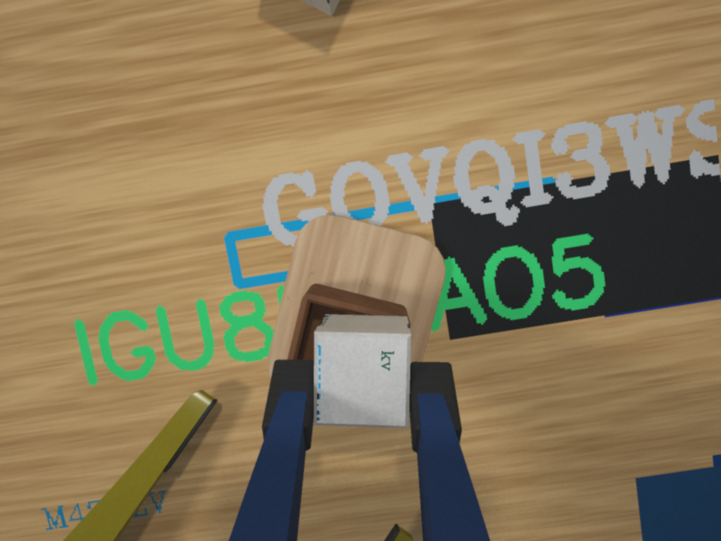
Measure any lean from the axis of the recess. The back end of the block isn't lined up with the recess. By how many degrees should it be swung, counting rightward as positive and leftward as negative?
+2°
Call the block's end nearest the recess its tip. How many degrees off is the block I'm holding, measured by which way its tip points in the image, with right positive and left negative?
2°
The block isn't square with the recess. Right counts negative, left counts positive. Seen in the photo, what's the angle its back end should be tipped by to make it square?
-2°
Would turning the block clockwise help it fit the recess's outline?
Yes.
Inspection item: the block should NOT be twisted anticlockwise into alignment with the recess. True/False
True
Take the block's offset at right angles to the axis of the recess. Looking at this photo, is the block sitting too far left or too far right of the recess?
It's sitting too far right.
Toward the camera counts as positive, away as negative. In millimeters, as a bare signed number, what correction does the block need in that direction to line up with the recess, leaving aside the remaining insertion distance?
-1.9
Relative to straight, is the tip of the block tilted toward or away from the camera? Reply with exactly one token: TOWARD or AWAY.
AWAY
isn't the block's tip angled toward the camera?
no
